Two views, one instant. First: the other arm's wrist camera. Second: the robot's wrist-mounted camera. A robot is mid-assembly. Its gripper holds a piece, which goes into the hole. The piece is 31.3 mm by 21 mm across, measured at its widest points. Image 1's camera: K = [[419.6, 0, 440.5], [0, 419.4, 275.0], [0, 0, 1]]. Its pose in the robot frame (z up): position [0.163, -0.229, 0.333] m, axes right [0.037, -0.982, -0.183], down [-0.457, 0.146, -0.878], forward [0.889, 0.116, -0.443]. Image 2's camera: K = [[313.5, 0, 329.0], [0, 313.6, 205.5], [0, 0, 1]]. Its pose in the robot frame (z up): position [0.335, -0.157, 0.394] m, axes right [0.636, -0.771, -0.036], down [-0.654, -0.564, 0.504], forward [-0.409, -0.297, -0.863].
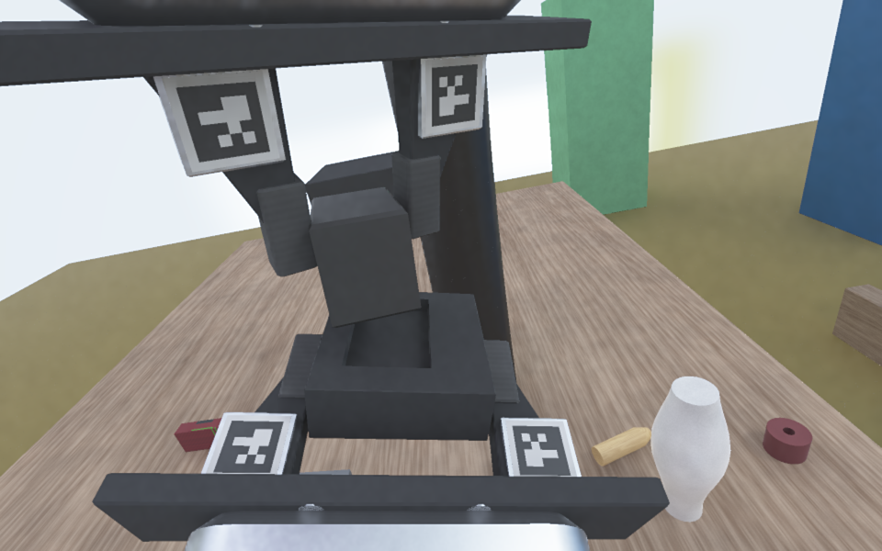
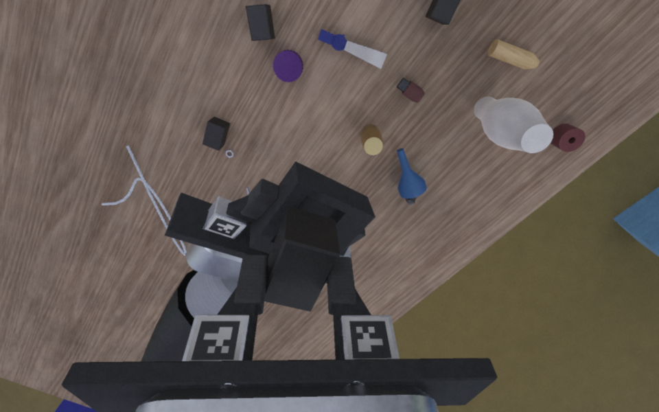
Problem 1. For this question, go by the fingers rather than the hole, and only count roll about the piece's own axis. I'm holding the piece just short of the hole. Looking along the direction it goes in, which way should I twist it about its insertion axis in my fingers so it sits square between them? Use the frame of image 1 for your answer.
Counterclockwise

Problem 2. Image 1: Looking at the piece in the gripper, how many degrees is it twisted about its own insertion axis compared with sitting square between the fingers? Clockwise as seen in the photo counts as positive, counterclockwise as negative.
17°

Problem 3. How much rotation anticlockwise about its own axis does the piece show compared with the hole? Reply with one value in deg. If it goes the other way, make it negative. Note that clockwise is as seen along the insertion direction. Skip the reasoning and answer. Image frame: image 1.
13

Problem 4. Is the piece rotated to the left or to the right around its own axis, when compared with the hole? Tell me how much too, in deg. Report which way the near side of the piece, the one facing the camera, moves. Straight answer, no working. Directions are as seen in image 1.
Right, 13 degrees

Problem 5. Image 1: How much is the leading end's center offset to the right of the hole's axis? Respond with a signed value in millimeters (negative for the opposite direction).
-5

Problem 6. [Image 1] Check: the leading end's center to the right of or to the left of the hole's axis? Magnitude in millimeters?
Left, 5 mm

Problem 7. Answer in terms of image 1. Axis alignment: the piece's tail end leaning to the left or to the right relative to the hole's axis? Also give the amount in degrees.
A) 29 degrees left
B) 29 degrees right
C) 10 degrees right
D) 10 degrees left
D

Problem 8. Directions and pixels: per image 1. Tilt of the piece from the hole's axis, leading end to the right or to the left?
Right

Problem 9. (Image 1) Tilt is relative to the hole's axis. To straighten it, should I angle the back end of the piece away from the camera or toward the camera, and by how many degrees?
Toward the camera, 7 degrees

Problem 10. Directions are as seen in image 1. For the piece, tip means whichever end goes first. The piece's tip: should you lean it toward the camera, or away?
away

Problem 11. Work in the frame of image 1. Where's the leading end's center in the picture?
(370, 294)

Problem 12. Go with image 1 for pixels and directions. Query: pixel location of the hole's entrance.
(390, 328)

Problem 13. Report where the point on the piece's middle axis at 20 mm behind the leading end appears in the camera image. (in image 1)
(357, 222)

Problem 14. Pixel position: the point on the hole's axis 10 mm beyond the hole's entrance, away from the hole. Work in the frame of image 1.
(391, 297)

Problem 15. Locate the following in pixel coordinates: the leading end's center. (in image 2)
(299, 240)

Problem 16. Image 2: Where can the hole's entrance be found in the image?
(307, 227)

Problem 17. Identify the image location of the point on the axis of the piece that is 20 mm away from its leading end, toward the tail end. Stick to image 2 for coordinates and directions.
(298, 271)

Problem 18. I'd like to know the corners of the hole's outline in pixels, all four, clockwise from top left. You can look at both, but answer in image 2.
(306, 195), (345, 213), (308, 254), (270, 241)

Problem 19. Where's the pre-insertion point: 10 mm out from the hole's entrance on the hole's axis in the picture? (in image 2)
(309, 243)

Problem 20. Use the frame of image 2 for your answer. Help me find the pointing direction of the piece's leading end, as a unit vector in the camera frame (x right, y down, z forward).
[-0.06, -0.50, 0.86]

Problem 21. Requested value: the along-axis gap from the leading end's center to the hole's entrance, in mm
11 mm

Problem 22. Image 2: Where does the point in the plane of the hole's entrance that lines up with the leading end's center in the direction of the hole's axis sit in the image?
(297, 223)

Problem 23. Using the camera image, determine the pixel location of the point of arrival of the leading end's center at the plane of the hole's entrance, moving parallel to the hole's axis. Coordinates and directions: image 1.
(370, 327)

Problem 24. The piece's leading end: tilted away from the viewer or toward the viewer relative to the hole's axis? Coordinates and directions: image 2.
Away

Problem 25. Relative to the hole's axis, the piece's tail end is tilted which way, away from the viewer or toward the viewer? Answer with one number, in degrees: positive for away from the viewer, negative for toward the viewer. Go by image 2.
-11
